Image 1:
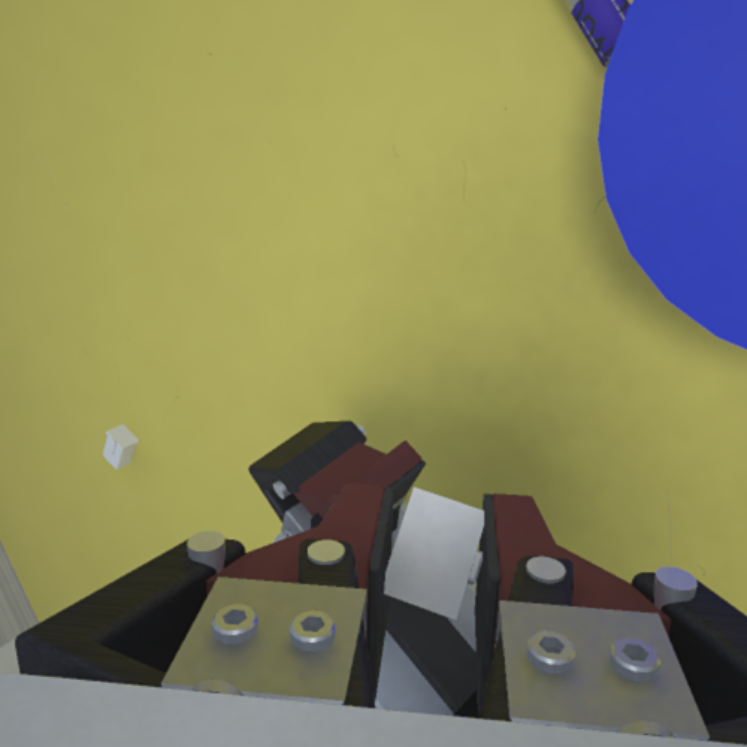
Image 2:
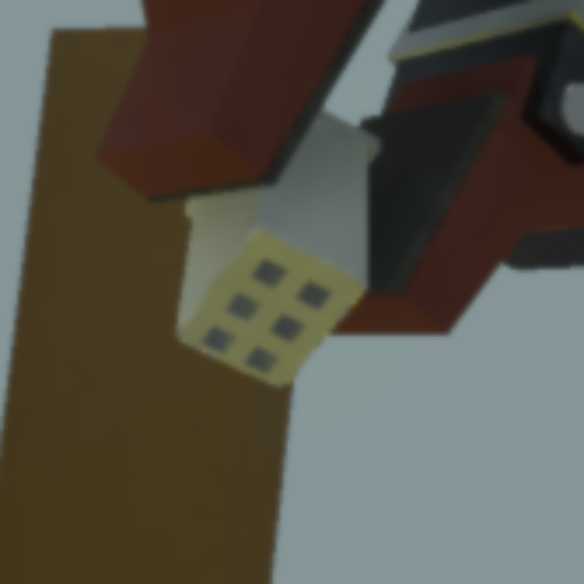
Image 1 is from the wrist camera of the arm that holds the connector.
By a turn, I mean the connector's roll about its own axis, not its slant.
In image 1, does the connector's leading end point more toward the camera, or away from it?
away

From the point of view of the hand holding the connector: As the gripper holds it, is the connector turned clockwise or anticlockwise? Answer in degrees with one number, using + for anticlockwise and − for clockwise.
-15
